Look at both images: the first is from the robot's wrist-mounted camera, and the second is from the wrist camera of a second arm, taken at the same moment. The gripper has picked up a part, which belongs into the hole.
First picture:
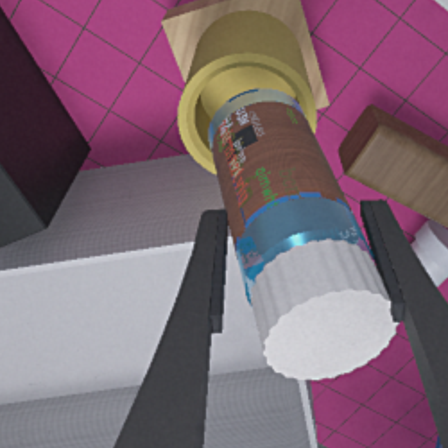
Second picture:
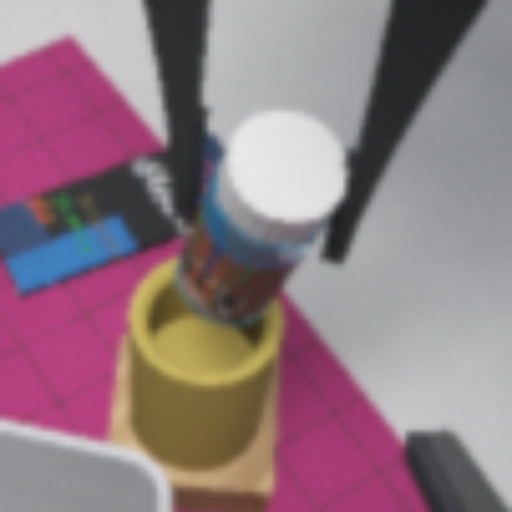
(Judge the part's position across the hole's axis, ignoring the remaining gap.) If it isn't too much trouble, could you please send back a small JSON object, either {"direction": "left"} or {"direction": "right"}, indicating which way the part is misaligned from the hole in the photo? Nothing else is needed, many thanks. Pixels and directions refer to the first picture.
{"direction": "right"}
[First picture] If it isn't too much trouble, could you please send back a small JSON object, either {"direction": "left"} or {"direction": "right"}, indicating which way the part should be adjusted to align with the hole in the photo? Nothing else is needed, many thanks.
{"direction": "left"}
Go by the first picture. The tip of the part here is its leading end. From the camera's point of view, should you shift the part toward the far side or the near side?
The far side
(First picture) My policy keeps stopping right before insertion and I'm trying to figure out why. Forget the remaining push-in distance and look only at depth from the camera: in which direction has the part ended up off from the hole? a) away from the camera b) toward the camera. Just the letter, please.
b
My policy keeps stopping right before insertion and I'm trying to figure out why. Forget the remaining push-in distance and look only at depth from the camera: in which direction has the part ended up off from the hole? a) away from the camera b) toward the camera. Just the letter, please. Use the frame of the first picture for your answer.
b
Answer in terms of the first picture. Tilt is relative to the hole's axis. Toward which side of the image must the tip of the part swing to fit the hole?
Right
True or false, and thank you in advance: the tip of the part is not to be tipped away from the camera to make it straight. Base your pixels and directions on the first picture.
False
